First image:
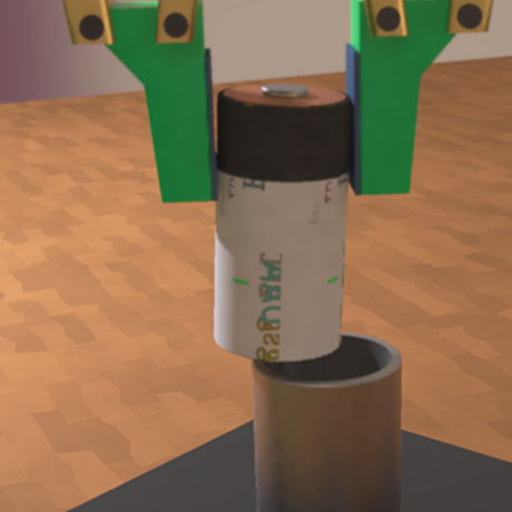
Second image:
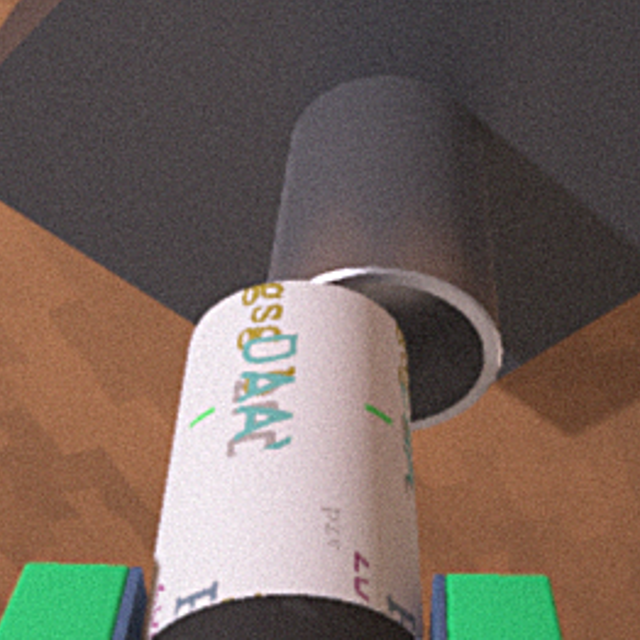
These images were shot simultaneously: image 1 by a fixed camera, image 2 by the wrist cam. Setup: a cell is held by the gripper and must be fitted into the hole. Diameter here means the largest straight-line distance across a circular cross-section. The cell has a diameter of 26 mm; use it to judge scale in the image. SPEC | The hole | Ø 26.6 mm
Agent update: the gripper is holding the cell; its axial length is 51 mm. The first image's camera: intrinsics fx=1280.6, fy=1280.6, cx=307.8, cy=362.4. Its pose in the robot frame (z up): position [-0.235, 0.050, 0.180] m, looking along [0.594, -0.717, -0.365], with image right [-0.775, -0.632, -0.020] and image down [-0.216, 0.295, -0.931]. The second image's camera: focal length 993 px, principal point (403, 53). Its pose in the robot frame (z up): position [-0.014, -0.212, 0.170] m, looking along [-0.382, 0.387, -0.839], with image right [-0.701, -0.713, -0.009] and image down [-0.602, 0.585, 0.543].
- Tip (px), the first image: (277, 339)
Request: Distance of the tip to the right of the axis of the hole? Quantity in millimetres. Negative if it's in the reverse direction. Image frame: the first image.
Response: -9.9
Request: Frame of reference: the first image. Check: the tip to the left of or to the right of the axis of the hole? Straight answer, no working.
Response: Left
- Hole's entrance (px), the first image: (326, 356)
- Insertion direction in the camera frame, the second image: [0.01, -0.54, 0.84]
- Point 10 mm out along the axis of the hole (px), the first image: (325, 310)
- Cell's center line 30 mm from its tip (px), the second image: (286, 605)
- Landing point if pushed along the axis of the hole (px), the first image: (278, 352)
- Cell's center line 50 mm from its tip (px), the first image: (284, 94)
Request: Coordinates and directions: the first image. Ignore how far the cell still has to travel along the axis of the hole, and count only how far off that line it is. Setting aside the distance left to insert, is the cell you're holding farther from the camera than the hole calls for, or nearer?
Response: Farther
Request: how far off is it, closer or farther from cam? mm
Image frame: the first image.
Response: farther, 2.9 mm
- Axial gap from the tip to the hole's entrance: 2.9 mm
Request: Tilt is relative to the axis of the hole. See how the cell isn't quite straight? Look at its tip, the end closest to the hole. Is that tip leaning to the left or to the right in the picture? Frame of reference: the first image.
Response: Left
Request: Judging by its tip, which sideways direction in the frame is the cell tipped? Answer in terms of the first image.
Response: Left
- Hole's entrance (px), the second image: (379, 358)
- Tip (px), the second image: (298, 355)
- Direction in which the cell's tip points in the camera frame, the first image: [-0.04, 0.93, 0.36]
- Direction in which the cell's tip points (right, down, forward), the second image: [-0.05, -0.54, 0.84]
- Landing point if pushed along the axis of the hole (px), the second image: (301, 336)
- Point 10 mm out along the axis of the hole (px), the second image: (376, 426)
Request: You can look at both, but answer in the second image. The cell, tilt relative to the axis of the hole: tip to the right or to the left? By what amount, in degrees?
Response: Left, 3.3 degrees
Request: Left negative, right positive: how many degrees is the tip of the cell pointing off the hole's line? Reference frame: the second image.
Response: -3.3°
